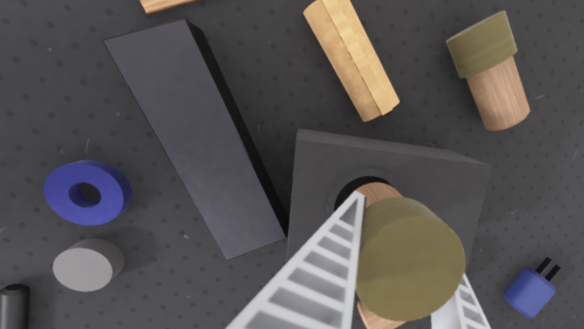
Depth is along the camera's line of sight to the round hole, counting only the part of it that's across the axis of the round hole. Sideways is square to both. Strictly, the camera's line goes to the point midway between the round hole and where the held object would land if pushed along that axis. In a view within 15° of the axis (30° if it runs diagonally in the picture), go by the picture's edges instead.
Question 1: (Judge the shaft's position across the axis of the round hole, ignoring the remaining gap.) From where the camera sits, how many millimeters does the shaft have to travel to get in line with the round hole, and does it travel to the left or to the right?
1.7 mm, to the left
